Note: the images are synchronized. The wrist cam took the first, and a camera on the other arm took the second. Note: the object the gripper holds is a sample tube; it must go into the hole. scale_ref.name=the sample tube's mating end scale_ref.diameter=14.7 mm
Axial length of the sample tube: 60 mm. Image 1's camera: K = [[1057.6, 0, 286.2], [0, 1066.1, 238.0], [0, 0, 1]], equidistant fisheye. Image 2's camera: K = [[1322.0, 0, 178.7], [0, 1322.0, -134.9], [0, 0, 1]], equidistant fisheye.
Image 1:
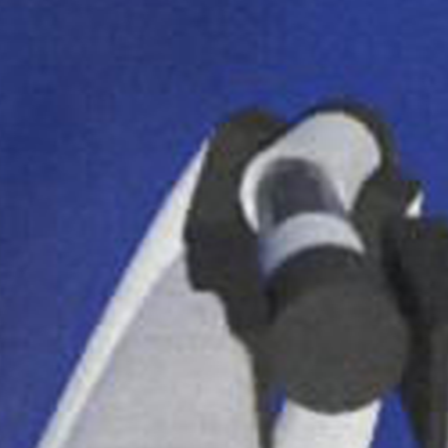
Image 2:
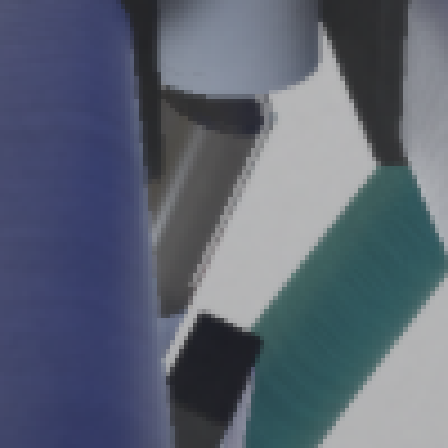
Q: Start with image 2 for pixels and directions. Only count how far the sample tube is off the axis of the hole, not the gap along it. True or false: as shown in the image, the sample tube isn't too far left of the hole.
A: False
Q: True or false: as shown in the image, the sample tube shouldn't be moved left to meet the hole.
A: True
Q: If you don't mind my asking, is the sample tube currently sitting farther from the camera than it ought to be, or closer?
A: farther
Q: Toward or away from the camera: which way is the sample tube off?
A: Away from the camera
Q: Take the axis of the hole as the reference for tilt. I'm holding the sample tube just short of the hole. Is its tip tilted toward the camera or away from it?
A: Toward the camera.
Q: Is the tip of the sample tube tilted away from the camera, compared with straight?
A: No
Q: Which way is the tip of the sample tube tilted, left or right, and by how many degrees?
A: Right, 21 degrees
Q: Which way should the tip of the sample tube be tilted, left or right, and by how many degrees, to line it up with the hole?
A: Left, 21 degrees
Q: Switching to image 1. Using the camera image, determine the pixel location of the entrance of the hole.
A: [293, 198]
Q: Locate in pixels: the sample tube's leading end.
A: [296, 199]
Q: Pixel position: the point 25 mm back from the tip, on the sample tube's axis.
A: [310, 249]
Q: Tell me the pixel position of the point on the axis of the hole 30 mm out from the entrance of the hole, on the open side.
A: [235, 253]
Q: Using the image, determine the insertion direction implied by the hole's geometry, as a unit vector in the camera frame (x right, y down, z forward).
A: [0.30, -0.31, 0.90]
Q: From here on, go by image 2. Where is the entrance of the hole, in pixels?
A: [233, 59]
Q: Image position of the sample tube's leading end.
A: [219, 91]
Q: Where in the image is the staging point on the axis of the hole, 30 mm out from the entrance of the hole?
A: [236, 279]
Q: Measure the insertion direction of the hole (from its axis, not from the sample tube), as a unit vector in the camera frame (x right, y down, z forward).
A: [-0.03, -0.96, -0.27]
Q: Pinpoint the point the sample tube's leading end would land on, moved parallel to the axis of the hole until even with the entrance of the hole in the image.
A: [218, 52]
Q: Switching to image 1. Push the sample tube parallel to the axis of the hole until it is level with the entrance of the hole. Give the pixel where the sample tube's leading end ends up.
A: [304, 191]
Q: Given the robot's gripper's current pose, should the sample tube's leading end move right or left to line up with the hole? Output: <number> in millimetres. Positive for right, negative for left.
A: -2.1
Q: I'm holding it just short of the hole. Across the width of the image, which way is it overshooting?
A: To the right.
